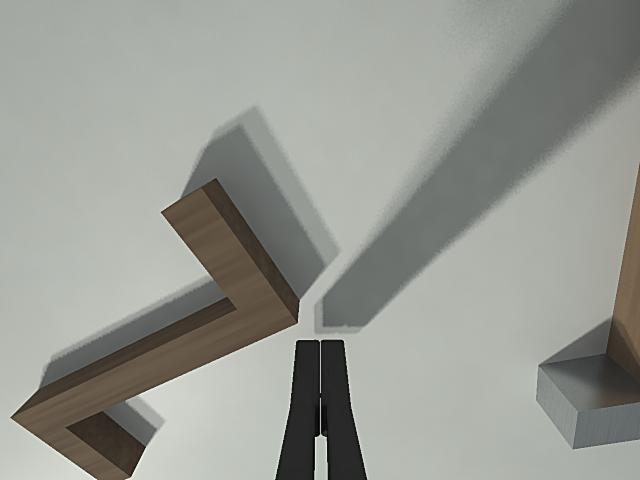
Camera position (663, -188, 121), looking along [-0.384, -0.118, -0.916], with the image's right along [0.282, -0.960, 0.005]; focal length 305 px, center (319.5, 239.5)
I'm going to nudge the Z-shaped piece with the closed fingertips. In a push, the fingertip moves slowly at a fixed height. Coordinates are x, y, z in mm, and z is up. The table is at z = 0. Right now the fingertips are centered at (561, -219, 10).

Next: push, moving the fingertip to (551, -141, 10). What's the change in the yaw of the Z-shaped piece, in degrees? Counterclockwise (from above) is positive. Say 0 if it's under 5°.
24

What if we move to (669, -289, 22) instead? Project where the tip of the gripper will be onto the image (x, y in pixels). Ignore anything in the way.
(619, 181)
